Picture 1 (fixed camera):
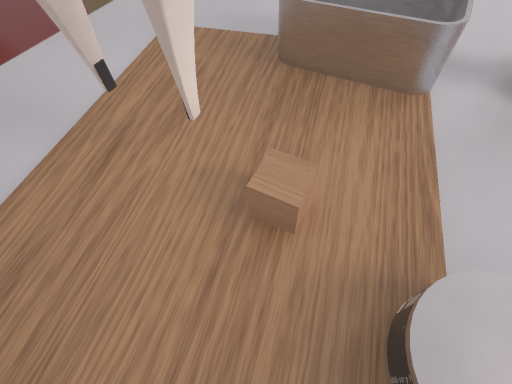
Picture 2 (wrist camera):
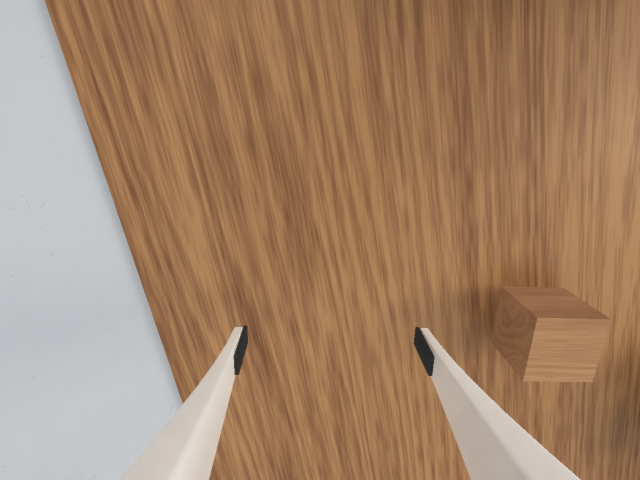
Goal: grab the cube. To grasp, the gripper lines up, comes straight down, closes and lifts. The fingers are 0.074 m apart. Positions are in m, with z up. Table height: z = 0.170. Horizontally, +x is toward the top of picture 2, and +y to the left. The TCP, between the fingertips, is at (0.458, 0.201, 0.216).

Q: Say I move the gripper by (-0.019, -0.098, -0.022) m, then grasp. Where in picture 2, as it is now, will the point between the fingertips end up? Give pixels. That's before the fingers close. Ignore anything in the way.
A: (517, 341)

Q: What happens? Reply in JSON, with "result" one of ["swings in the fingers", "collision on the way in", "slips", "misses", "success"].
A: {"result": "success"}
